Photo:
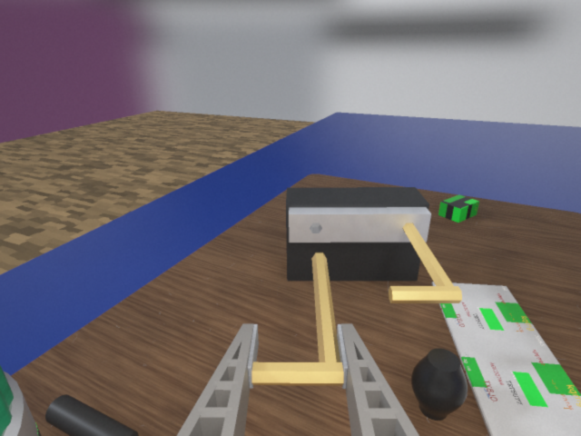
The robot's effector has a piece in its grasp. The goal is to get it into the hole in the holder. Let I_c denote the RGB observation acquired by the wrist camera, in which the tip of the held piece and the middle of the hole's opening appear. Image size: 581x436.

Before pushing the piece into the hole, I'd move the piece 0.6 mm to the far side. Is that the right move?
Yes. It's already straight, so go ahead.
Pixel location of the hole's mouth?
x=315, y=228
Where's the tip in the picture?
x=319, y=257
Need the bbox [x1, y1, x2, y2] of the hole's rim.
[309, 223, 322, 233]
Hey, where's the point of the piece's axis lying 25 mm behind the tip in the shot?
x=321, y=283
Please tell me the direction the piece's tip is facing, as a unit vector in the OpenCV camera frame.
[0.02, -0.42, 0.91]
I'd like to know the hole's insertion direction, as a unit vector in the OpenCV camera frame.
[0.01, -0.42, 0.91]
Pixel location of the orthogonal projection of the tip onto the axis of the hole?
x=319, y=258
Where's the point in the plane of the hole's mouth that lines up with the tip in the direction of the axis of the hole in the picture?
x=315, y=227
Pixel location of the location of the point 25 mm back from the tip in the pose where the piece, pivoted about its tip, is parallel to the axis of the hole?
x=321, y=283
